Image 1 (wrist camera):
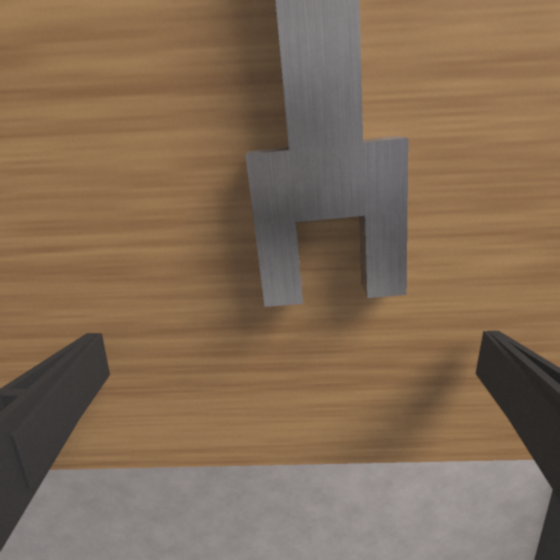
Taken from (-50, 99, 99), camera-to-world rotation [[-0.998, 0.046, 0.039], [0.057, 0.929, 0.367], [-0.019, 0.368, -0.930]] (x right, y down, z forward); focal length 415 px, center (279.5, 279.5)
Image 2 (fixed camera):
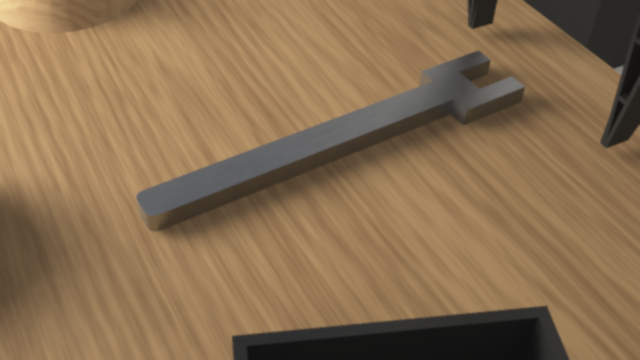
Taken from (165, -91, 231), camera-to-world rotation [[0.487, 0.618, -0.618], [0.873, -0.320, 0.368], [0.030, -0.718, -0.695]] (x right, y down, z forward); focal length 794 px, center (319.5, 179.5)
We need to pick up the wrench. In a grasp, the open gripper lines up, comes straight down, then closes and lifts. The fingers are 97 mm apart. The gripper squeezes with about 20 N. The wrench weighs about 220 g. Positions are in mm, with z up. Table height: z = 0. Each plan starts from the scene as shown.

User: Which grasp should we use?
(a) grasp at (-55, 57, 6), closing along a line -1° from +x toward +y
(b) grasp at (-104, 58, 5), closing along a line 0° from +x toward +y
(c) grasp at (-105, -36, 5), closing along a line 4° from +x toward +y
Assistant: (a)
